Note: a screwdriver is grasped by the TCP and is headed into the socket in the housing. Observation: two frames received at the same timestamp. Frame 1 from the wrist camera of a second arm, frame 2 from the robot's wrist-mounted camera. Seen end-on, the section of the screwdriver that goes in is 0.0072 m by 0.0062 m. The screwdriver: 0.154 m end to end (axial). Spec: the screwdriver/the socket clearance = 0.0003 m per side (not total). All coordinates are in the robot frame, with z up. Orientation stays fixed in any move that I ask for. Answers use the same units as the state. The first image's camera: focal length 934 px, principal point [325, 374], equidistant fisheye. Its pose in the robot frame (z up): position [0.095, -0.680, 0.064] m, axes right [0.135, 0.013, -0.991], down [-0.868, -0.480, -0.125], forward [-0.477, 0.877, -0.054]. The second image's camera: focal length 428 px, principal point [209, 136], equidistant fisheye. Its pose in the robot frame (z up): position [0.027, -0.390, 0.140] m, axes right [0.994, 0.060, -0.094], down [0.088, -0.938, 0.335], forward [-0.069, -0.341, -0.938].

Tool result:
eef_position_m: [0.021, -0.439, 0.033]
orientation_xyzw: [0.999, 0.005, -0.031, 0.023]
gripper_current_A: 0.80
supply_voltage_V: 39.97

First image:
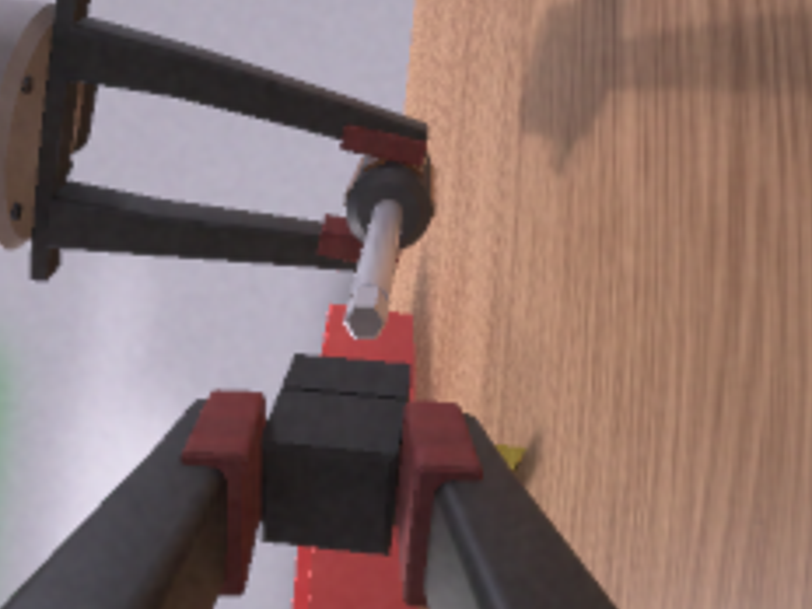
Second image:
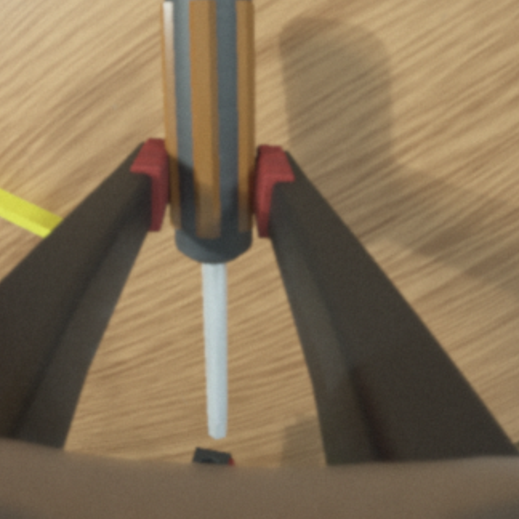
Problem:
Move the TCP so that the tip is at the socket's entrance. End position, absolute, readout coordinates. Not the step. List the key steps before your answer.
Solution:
Now at [0.021, -0.439, 0.033]
Move by [-0.002, -0.025, 0.002]
x: 0.021 - 0.002 = 0.019
y: -0.439 - 0.025 = -0.464
z: 0.033 + 0.002 = 0.035
Final answer: [0.019, -0.464, 0.035]
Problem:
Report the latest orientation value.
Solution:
[0.999, 0.005, -0.031, 0.023]
